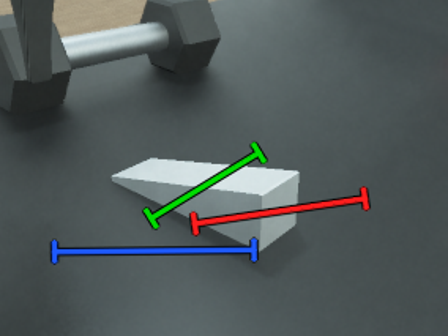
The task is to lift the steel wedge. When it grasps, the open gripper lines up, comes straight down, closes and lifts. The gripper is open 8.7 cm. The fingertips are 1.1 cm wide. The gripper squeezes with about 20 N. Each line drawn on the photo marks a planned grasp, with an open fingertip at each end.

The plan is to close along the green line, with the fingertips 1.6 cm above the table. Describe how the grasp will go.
It's held firmly, and lifts cleanly.
